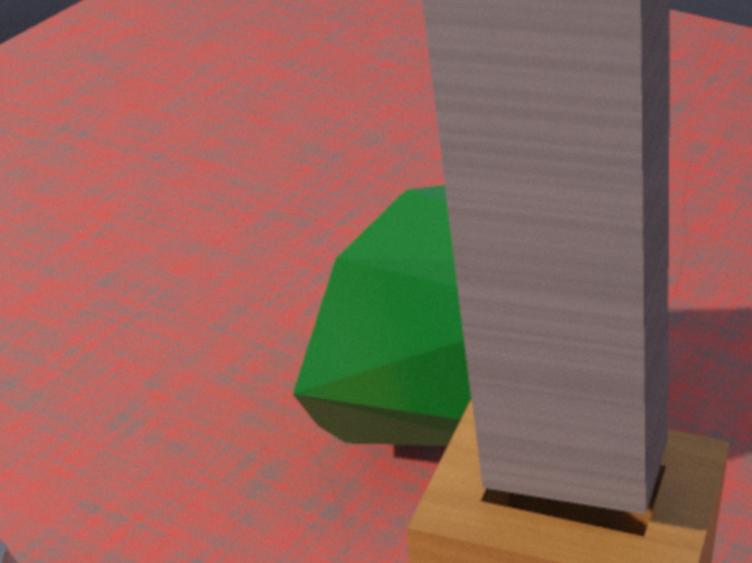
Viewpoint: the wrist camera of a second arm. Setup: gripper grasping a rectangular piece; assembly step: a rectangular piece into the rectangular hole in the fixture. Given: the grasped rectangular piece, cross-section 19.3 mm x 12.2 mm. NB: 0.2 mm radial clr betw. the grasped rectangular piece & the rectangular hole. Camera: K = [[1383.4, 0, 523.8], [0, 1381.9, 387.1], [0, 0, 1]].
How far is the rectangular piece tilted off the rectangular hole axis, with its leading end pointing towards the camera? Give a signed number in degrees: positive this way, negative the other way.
-3.0
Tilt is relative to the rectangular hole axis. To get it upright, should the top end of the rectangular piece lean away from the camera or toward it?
away
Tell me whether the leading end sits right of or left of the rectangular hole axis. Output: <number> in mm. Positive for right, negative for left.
0
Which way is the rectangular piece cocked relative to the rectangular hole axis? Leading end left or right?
Right
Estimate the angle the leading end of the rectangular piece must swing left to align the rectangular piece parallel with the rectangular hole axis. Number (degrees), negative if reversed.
4.7
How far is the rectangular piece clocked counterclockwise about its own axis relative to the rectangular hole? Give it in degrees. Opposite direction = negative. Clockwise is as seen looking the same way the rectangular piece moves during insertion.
0.0
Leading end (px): (576, 463)
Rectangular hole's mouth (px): (574, 483)
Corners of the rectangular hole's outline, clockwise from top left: (510, 433), (666, 465), (644, 537), (479, 501)
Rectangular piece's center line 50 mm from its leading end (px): (554, 86)
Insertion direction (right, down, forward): [-0.02, 0.77, 0.64]
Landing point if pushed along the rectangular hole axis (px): (575, 483)
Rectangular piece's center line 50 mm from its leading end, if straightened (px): (599, 73)
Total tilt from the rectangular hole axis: 5.5°
